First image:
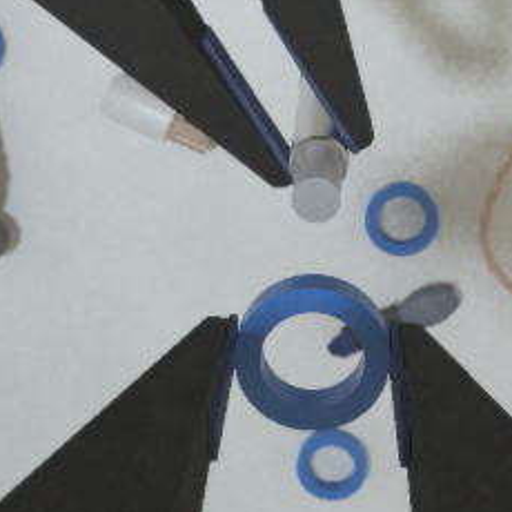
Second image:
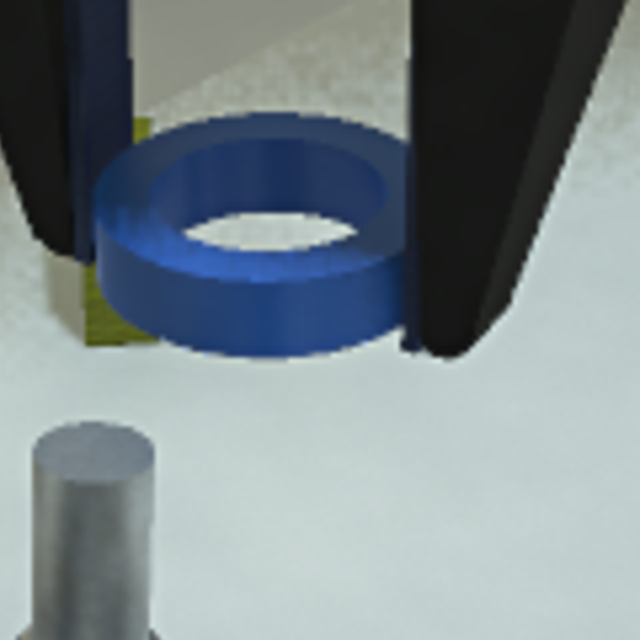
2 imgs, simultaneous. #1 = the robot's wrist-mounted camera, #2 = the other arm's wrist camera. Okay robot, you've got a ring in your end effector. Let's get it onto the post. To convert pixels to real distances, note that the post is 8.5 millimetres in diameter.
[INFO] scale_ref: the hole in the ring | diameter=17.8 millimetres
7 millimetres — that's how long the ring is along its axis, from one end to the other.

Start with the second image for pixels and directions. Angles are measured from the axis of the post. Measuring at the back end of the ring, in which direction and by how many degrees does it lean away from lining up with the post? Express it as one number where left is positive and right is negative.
+4°
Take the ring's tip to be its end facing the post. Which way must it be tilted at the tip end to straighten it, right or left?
left
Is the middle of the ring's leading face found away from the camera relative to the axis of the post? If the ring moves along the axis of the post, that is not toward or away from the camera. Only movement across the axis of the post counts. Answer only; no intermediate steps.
yes
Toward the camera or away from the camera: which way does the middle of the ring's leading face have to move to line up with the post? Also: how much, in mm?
toward, 22.8 mm
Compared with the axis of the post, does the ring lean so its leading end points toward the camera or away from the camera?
away
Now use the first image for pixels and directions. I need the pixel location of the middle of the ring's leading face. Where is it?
(312, 343)
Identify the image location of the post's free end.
(316, 200)
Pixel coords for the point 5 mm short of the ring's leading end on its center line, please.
(312, 356)
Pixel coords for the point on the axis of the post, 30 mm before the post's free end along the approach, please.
(309, 287)
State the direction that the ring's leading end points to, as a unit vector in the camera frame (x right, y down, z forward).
[0.00, -0.25, 0.97]
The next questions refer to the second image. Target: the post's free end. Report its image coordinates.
(94, 451)
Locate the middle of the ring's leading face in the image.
(269, 268)
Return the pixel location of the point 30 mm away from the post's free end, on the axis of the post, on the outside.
(103, 40)
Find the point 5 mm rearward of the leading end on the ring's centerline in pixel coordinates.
(269, 211)
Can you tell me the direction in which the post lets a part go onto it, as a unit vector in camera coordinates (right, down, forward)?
[-0.03, 0.91, 0.42]
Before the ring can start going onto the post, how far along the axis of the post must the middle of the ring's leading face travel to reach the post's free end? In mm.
3.8 mm
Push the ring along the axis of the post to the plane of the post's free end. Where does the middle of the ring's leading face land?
(267, 312)
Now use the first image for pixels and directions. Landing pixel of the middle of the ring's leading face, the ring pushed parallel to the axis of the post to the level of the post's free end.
(313, 331)
